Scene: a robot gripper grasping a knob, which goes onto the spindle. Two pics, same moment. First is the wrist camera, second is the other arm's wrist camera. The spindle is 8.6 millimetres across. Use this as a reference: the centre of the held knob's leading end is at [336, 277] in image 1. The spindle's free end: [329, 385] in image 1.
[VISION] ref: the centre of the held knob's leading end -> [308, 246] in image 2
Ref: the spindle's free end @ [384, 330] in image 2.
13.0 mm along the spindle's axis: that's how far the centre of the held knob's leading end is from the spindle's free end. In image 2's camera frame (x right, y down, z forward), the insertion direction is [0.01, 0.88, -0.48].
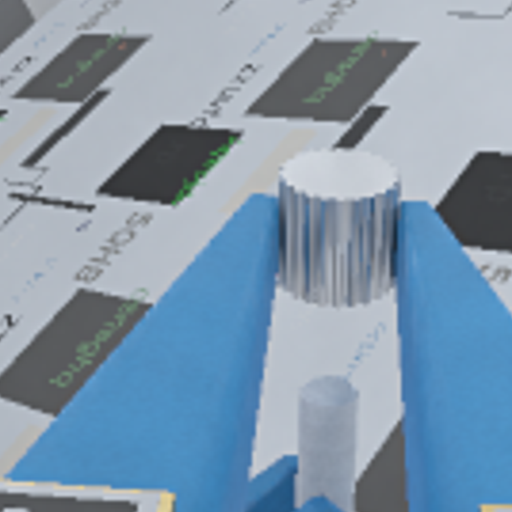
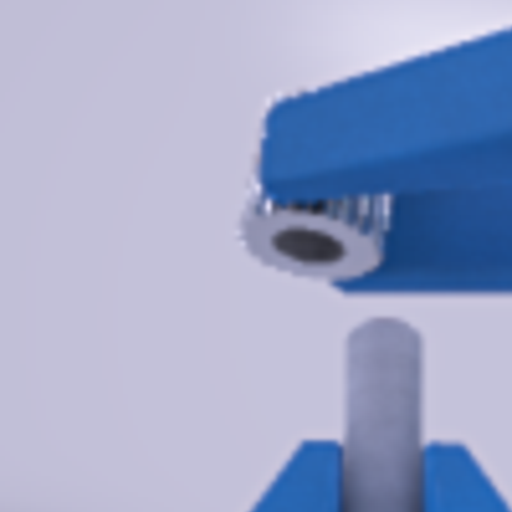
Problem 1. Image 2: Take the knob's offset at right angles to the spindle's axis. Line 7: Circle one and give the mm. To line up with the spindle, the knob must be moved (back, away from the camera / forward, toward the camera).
Forward, toward the camera, 4 mm
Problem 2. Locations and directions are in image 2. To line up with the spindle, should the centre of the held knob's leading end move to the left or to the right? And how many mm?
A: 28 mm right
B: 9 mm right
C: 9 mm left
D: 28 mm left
B
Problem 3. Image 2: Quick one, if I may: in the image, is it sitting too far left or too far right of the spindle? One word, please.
left
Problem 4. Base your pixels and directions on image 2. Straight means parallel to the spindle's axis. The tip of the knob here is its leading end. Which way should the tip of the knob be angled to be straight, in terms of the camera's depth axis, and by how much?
Toward the camera, 4°
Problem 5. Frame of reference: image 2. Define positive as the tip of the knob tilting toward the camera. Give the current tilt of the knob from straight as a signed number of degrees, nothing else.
-4
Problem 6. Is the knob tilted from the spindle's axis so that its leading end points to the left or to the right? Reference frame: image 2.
Left
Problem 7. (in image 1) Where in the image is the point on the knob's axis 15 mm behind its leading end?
[339, 186]
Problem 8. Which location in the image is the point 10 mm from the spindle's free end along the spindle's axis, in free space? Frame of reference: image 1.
[331, 322]
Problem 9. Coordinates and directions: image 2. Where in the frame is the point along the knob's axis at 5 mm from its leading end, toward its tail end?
[316, 210]
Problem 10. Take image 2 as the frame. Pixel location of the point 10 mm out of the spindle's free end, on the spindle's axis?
[385, 254]
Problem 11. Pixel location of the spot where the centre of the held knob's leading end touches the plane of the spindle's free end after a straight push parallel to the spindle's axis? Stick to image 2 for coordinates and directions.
[305, 343]
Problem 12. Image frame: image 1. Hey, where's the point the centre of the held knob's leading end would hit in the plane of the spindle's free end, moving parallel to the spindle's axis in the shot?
[333, 357]
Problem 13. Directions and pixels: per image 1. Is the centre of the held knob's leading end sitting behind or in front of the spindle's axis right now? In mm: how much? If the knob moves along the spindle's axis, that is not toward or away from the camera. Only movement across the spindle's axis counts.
Behind, 10 mm
